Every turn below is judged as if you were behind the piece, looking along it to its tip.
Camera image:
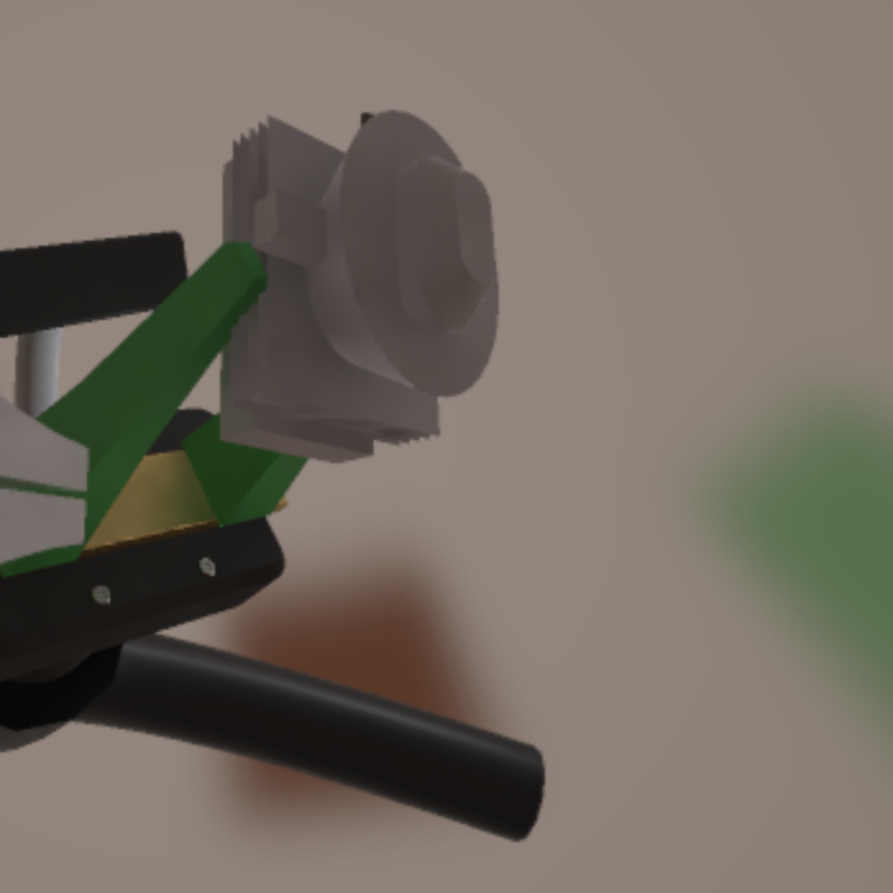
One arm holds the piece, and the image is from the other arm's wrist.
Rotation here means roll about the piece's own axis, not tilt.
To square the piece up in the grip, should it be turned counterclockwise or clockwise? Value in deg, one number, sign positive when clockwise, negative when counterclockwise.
16
